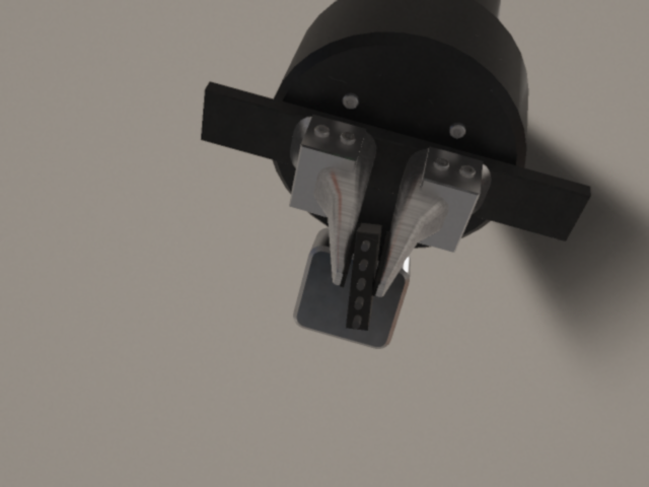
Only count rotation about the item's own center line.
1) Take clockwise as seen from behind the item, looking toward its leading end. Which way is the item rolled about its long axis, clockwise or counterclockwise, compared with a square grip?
Clockwise

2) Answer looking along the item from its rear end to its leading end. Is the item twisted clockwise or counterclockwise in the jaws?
Clockwise

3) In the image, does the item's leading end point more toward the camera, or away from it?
Toward
